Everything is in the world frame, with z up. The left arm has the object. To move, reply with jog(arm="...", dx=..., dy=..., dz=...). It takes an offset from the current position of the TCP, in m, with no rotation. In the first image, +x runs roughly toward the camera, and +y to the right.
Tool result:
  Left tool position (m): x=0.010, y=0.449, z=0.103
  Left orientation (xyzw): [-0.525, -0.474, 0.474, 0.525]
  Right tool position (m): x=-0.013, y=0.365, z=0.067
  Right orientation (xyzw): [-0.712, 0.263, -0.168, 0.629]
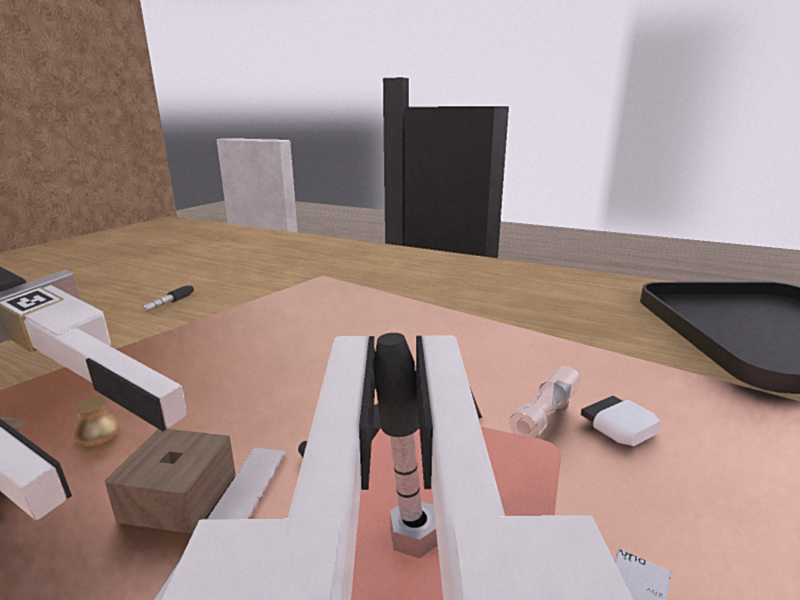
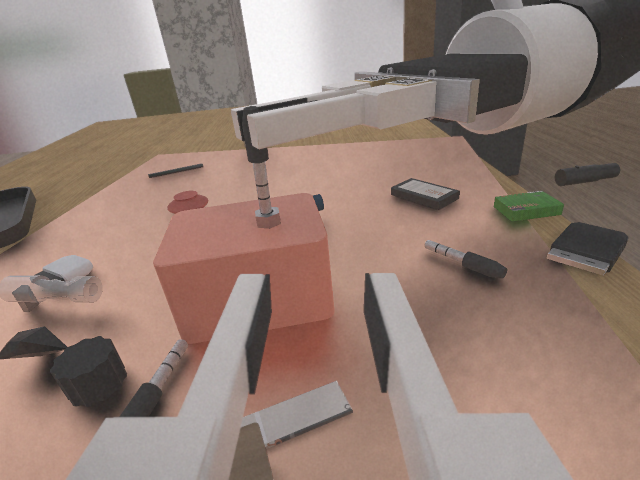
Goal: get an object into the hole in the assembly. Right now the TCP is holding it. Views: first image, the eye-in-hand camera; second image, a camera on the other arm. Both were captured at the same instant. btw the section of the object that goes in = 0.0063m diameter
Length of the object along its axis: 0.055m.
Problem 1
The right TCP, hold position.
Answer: jog(arm="right", dx=0.000, dy=0.000, dz=0.000)
